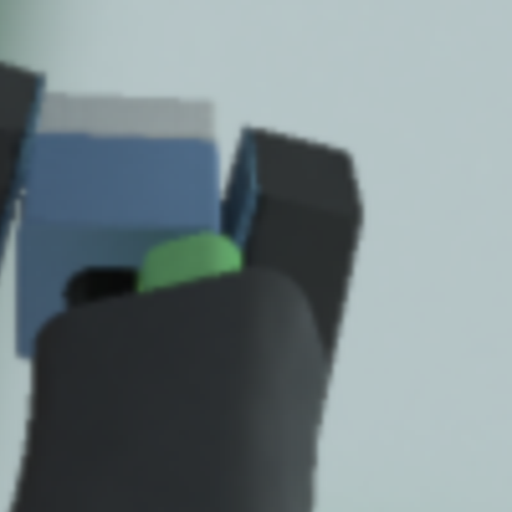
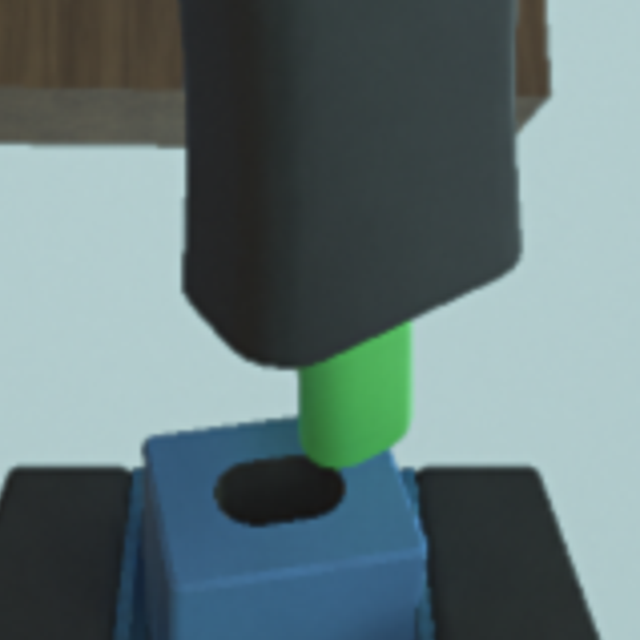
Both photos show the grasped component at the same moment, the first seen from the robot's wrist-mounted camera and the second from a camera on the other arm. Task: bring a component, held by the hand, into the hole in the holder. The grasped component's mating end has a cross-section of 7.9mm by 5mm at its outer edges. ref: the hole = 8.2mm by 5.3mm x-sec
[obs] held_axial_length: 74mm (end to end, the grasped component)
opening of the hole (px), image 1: (115, 297)
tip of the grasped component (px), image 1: (191, 263)
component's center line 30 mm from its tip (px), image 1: (163, 489)
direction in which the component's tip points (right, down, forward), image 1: [0.08, -0.38, 0.92]
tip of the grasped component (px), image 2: (355, 432)
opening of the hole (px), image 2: (280, 489)
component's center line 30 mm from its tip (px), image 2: (350, 47)
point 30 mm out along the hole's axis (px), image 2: (295, 96)
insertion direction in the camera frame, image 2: [-0.03, 0.87, 0.49]
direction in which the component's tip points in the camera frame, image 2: [0.03, 0.87, 0.50]
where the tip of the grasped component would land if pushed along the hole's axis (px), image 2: (355, 436)
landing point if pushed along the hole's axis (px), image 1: (191, 261)
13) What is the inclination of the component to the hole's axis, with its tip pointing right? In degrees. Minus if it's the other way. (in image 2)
+3
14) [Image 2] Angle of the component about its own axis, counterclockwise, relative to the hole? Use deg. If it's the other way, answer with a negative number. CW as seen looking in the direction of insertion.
+20
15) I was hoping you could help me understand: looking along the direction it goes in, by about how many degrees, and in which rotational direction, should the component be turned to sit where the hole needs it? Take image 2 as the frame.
20° clockwise
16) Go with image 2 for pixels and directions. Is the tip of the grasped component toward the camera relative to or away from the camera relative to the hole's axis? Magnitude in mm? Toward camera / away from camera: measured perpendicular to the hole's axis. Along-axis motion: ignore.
away, 5 mm
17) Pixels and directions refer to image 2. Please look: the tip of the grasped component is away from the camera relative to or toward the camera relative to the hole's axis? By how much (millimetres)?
away, 5 mm
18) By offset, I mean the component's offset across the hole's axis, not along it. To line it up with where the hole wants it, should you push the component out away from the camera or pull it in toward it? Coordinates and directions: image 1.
Push out
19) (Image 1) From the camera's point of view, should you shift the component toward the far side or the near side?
The far side
